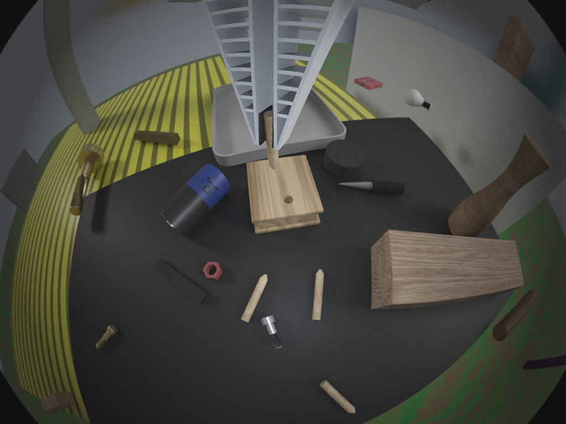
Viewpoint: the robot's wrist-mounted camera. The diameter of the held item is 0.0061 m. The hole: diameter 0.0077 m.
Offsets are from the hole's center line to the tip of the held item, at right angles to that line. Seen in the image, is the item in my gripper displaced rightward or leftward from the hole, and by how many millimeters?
Leftward, 9.1 mm

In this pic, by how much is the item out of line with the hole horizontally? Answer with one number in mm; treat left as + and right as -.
+9.1 mm

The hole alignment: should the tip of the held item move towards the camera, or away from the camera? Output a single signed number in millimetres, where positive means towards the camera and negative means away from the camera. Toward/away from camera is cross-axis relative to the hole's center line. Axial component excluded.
-4.6
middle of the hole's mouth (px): (288, 199)
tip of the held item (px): (274, 168)
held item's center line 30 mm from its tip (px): (271, 128)
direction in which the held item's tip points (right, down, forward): [0.02, 0.51, 0.86]
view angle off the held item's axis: 43°
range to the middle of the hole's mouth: 15.8 cm
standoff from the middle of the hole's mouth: 41.1 mm
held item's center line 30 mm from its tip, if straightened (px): (271, 128)
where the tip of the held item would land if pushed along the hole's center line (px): (276, 204)
